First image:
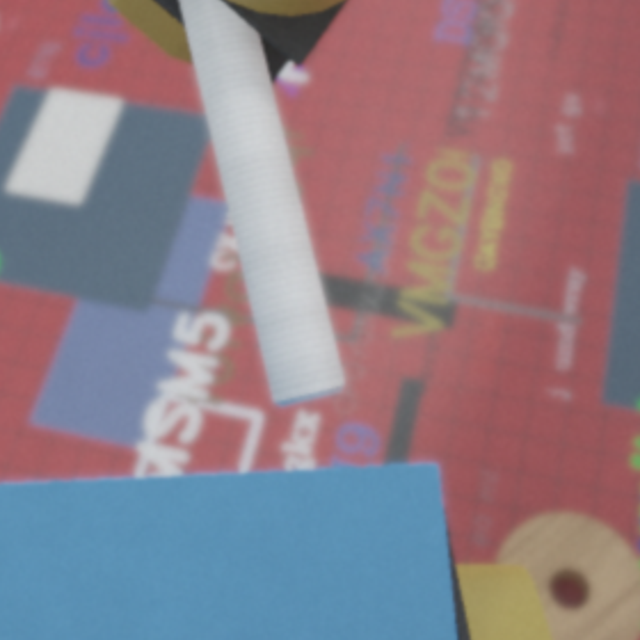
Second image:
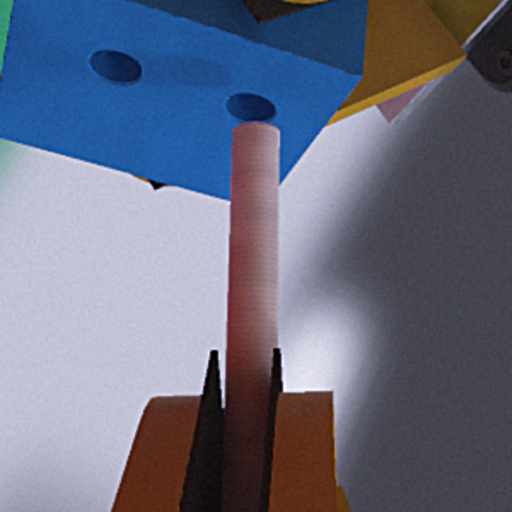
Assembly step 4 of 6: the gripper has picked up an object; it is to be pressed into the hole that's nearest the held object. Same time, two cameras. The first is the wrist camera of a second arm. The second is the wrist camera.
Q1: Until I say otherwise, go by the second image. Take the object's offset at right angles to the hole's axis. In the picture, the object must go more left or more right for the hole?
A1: More left

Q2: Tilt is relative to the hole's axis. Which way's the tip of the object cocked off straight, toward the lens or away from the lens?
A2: Toward

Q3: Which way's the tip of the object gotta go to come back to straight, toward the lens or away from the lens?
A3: Away

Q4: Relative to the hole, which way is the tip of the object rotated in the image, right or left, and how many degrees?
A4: Left, 8 degrees

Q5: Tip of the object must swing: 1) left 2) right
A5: 2

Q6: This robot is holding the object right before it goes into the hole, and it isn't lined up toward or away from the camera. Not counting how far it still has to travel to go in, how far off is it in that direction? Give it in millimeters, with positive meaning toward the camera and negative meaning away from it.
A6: +5.5 mm

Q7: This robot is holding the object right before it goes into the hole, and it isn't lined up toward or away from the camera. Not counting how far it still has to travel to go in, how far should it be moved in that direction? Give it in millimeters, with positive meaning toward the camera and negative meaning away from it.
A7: -5.5 mm

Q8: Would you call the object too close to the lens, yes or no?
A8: Yes
